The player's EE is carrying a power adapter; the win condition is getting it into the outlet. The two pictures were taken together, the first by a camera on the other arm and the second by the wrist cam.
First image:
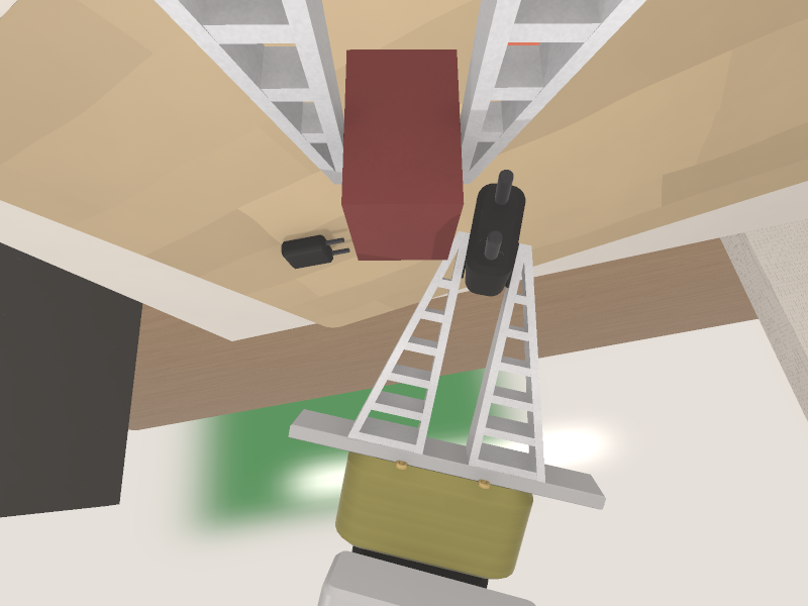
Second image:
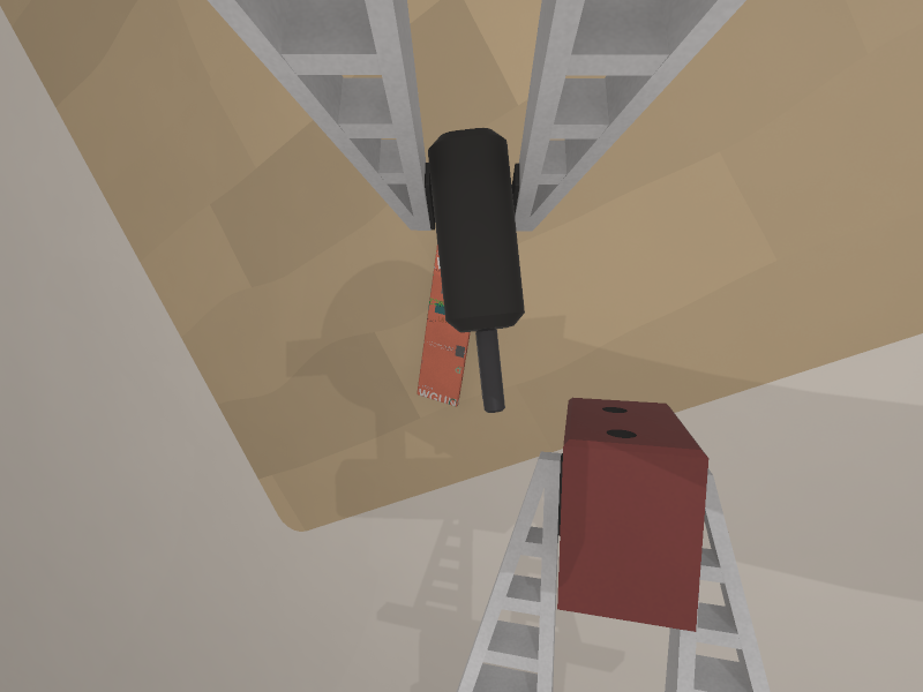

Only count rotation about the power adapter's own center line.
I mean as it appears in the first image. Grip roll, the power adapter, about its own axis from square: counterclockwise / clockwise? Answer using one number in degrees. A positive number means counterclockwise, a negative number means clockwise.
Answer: 0

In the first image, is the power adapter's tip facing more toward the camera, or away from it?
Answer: toward
